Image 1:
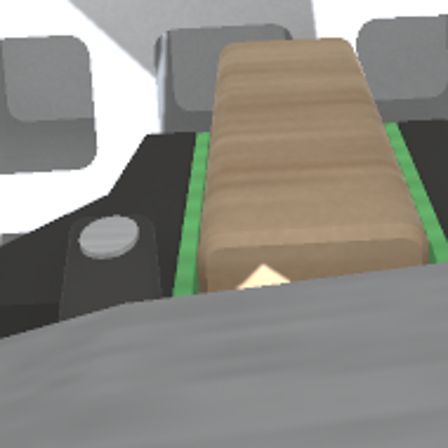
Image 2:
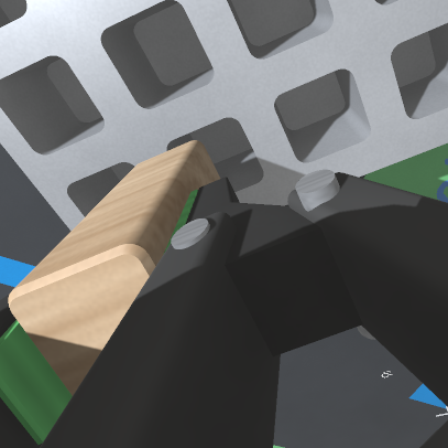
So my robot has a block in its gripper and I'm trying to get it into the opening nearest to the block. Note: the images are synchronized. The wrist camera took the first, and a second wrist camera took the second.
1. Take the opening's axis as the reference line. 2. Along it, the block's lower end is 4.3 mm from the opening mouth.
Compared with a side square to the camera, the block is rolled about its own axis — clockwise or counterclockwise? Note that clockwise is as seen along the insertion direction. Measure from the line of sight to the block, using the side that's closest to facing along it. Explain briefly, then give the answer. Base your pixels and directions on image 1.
Across its leading end, its midline runs from x=227, y=102 to x=348, y=96
Square to the camera, that would run from x=228, y=106 to x=348, y=92
So it's rolled about 4° clockwise
So: Clockwise
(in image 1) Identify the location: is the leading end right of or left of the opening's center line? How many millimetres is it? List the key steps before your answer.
Leading end at x=288, y=99, opening at x=226, y=94
Gap along the axis ≈ 4.3 mm
Pushed straight in, it lands at x=286, y=90
Its miss has a component of 59.5 px right
Scale that way ≈ 6.6 px/mm
Offset = 59.5 / 6.6 = 9.0 mm
So: 9.0 mm right
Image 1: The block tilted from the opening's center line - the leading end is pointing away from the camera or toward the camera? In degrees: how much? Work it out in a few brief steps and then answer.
If it were straight, the block would be seen about 19° from end-on
It's seen about 27° from end-on
Its rear end leans 27 - 19 = 8° away from the camera, so its leading end points toward the camera
So: 8° toward
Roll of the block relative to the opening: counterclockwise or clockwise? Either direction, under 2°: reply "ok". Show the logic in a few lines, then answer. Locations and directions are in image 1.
Across its leading end, its midline runs from x=227, y=102 to x=348, y=96
Matched to the opening, that would run from x=227, y=102 to x=348, y=96
So it's rolled about 0°
So: ok
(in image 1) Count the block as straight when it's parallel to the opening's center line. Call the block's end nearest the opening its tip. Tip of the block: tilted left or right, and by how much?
Right by 2°
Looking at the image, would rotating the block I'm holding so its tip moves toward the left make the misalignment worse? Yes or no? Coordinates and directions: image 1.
No
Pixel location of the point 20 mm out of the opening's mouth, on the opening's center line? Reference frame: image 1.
x=224, y=146
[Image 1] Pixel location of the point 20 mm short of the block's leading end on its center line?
x=297, y=177
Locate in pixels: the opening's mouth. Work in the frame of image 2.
x=216, y=162
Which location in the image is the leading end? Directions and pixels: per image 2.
x=183, y=183
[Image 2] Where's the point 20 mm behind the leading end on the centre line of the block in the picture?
x=160, y=227
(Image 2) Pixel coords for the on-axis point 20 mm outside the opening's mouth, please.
x=207, y=209
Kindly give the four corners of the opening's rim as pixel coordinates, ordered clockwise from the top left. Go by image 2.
x=161, y=144, x=235, y=113, x=267, y=179, x=198, y=206
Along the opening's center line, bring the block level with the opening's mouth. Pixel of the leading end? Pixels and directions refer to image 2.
x=186, y=175
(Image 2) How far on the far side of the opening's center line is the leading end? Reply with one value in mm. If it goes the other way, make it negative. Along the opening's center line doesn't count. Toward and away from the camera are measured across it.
5.8
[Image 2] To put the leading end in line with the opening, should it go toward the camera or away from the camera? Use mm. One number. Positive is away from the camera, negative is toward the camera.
-5.8
